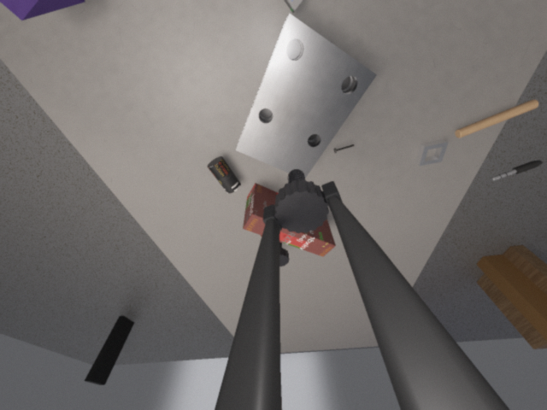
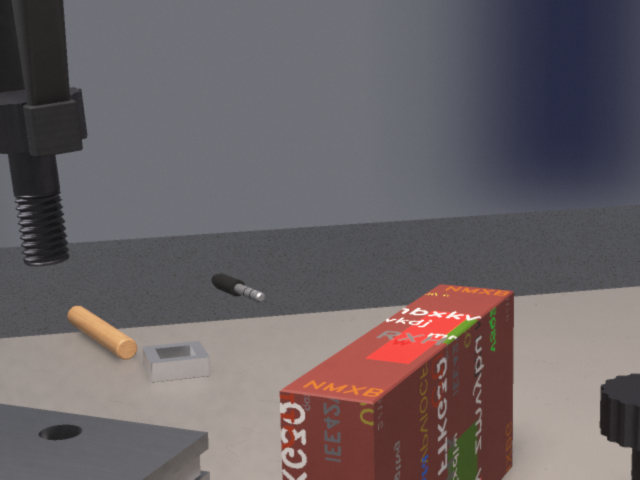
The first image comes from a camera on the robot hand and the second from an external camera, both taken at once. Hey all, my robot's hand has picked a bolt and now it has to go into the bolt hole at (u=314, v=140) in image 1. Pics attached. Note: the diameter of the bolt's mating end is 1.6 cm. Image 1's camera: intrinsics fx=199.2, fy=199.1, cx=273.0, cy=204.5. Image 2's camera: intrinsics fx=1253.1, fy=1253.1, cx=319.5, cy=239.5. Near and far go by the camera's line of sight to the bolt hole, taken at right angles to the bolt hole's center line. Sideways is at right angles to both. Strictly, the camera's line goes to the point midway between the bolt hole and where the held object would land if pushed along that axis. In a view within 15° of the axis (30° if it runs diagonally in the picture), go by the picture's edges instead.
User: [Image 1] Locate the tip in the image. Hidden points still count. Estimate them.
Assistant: (295,176)
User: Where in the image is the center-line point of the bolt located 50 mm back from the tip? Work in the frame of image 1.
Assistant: (300,208)
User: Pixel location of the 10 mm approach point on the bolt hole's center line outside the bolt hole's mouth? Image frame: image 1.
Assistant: (315,144)
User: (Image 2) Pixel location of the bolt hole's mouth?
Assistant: (60,432)
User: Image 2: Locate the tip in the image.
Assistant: (47,260)
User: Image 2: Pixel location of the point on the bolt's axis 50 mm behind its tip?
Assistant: (26,116)
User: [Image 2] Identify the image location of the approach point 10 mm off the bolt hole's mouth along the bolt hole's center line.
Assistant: (58,407)
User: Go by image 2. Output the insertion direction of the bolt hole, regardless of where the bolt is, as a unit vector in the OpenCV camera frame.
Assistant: [0.02, 0.98, 0.21]
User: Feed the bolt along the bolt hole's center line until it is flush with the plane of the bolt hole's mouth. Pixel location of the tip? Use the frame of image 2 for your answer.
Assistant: (61,461)
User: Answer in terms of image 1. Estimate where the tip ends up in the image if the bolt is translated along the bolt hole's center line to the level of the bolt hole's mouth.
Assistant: (289,144)
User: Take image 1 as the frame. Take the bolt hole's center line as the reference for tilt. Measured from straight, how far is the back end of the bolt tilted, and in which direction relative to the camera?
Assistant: 4°, toward the camera
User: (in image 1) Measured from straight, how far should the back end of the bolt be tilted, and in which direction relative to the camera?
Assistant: 4°, away from the camera
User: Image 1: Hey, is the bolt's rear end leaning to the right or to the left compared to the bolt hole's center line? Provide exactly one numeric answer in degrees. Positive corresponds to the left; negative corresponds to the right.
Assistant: 1
